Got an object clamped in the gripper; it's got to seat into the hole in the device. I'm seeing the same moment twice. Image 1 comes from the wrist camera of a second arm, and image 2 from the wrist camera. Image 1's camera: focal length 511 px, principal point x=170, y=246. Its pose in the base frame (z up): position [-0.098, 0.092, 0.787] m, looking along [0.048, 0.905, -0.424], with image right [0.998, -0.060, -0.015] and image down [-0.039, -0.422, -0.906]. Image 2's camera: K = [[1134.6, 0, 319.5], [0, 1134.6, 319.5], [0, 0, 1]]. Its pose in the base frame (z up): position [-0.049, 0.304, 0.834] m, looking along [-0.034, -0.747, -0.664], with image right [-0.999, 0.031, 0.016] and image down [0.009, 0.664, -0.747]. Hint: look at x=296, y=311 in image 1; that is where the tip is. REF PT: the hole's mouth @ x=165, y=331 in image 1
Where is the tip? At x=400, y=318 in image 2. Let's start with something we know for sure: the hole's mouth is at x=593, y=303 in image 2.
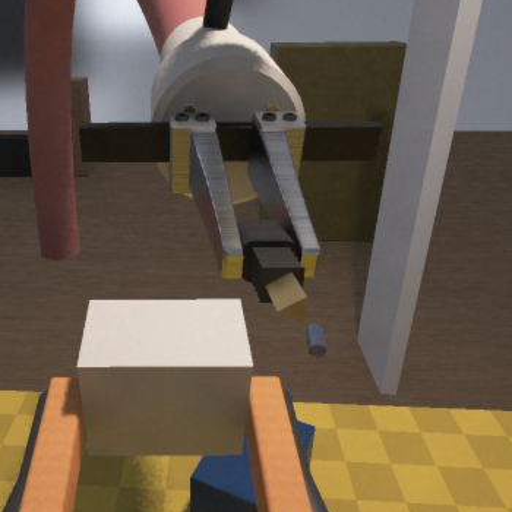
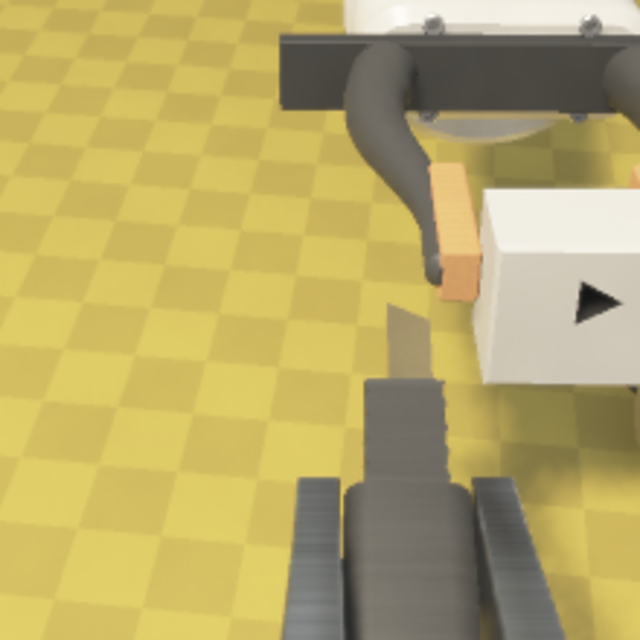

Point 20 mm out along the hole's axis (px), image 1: x=165, y=274
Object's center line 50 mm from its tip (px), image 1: x=257, y=241
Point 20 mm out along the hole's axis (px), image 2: x=621, y=385
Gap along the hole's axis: 5.6 mm
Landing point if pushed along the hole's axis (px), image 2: x=399, y=297
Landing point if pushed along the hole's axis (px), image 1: x=301, y=329
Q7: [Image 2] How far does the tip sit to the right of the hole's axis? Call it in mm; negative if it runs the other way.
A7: -27.1
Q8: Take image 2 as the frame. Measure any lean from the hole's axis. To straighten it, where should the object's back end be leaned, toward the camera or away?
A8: It should be leaned toward the camera.
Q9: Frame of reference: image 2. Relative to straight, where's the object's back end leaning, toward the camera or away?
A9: It's leaning away from the camera.
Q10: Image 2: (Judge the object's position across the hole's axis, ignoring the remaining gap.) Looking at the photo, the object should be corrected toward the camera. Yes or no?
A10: No
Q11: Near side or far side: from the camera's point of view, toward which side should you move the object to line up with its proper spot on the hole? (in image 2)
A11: Far side
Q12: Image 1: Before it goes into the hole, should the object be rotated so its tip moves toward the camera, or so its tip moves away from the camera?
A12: It should be rotated so its tip moves away from the camera.
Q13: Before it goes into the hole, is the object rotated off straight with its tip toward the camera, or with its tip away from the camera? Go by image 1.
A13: It's rotated with its tip toward the camera.
